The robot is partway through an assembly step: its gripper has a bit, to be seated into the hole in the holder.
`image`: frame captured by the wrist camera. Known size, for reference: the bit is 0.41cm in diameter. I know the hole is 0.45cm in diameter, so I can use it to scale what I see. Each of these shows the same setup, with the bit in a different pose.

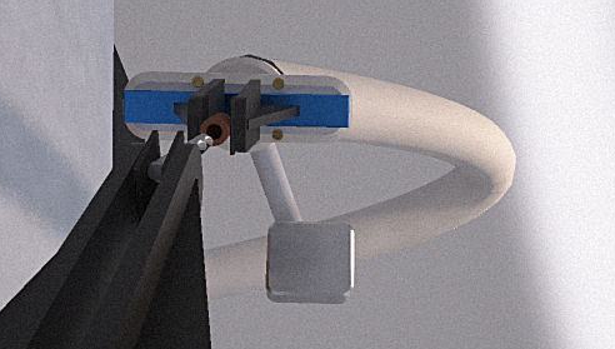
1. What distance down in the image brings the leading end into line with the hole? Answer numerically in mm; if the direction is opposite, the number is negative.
-0.9
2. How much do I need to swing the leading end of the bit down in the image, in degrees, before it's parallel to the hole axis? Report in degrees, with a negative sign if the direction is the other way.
1
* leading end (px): [206, 139]

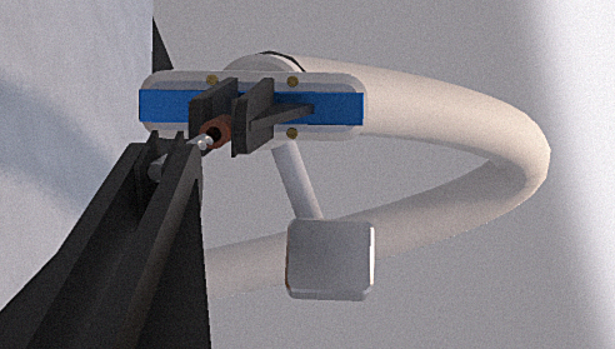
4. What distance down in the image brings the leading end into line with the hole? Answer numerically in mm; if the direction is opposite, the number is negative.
0.0
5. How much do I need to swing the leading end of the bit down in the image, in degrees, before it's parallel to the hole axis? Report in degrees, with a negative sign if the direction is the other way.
0
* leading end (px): [206, 139]

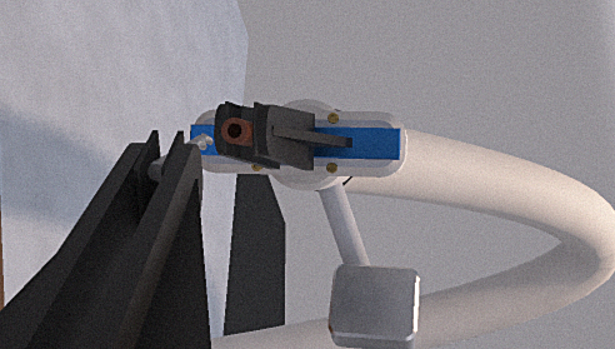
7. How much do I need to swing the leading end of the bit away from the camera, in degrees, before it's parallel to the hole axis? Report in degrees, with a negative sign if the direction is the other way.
-9
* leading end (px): [206, 139]

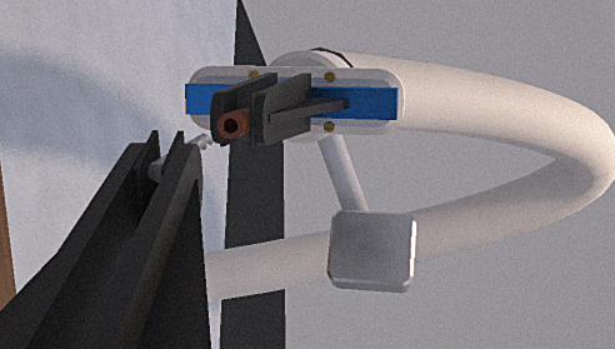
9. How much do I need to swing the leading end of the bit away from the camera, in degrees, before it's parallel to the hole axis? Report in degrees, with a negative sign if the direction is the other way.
-7
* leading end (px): [206, 139]

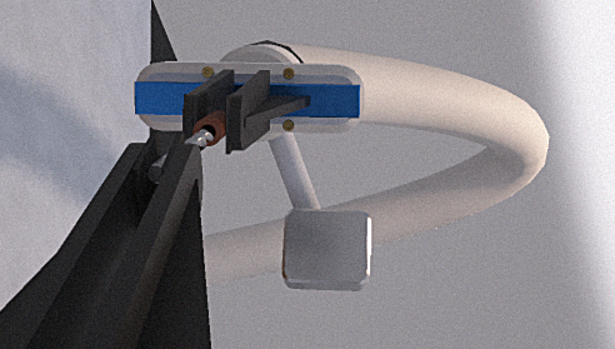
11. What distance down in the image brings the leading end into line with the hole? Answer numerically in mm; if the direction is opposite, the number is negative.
0.6
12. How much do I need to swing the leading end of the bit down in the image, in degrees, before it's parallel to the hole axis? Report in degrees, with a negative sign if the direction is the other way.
0
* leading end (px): [206, 135]

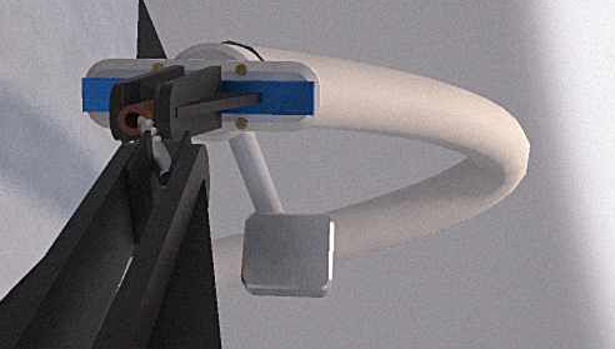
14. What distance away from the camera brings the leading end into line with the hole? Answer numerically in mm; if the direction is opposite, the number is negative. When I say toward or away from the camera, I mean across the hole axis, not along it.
4.0
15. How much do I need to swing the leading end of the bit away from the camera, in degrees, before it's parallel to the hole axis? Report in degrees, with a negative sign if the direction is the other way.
-16
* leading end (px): [144, 121]
